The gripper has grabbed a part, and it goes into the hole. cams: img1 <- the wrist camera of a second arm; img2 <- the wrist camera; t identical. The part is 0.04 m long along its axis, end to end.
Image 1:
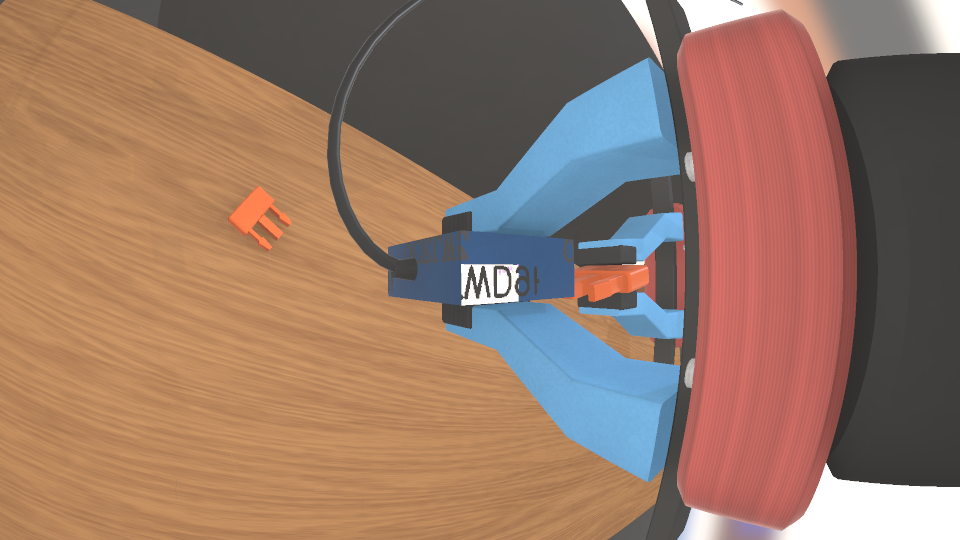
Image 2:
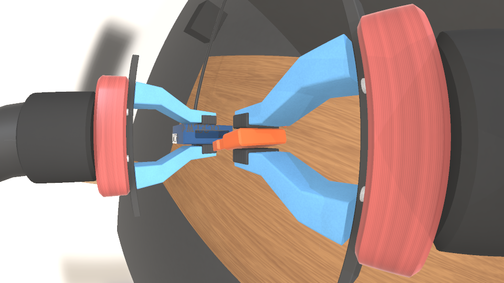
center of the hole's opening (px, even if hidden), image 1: [518, 269]
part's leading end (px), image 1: [566, 291]
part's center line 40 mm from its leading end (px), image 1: [617, 274]
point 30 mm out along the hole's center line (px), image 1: [571, 269]
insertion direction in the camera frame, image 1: [-0.82, 0.00, -0.58]
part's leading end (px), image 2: [230, 145]
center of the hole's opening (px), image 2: [212, 134]
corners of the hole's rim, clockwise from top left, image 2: [195, 129], [229, 130], [229, 138], [194, 138]
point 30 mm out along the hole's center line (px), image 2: [230, 133]
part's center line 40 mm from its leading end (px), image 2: [265, 136]
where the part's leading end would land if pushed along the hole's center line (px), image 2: [214, 144]
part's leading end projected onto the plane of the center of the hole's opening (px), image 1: [515, 294]
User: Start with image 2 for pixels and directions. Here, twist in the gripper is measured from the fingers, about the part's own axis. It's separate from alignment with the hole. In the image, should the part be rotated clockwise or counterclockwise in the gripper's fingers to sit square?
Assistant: clockwise
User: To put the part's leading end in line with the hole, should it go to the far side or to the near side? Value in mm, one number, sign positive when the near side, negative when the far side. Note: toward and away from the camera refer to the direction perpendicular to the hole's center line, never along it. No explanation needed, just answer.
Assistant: +1.6
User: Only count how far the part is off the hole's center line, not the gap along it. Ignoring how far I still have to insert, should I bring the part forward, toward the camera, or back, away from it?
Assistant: I should bring it forward.
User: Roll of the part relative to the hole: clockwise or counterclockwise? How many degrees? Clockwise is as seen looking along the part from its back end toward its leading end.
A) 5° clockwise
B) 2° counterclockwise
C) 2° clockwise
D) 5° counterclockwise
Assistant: B
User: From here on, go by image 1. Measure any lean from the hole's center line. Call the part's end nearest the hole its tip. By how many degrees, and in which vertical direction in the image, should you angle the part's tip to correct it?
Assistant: 10° up
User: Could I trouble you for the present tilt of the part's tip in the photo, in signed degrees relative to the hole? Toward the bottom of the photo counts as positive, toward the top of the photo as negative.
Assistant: +10°
